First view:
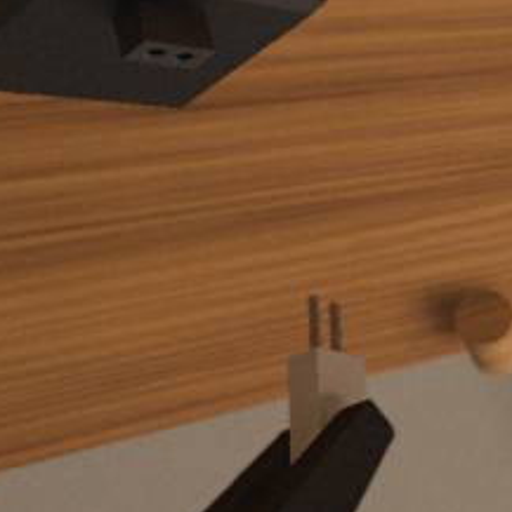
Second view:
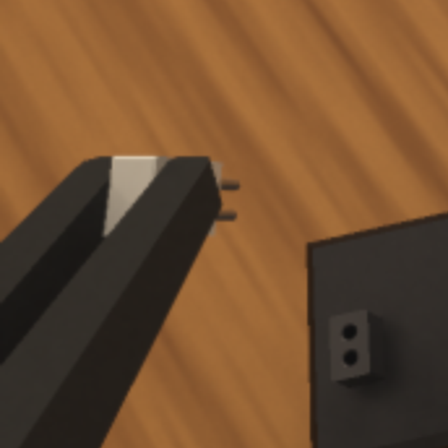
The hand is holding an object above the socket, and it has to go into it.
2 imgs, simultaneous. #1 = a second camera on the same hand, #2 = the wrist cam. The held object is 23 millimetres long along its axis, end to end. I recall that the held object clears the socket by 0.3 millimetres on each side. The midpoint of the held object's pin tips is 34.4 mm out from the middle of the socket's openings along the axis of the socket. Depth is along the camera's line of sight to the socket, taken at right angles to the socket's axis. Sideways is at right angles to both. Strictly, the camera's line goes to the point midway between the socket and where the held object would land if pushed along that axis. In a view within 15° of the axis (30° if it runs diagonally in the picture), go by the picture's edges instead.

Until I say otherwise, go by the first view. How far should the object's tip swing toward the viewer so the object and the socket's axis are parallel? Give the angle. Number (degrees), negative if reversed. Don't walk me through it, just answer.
+9
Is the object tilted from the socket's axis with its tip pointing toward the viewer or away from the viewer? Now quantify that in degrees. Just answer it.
away, 9 deg
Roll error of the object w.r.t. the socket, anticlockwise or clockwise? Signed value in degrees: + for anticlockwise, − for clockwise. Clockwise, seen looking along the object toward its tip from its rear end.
-13
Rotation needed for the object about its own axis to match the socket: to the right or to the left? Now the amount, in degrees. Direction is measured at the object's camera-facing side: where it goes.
left, 13 deg
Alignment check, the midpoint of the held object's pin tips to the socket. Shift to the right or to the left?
left
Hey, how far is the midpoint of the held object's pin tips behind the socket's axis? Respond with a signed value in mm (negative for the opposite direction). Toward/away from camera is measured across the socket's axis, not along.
+6.6
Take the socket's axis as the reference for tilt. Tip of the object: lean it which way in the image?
Left
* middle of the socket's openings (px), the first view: (170, 55)
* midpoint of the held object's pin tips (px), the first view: (324, 300)
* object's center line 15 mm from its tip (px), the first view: (329, 408)
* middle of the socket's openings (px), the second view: (349, 345)
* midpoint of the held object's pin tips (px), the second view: (232, 200)
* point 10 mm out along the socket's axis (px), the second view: (320, 332)
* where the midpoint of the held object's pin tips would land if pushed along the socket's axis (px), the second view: (346, 265)
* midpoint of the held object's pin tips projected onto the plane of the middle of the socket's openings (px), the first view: (255, 67)
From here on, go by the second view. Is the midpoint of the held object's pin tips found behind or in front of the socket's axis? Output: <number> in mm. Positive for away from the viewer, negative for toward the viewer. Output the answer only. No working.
+6.7
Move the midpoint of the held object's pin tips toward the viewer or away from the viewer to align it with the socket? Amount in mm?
toward, 6.7 mm
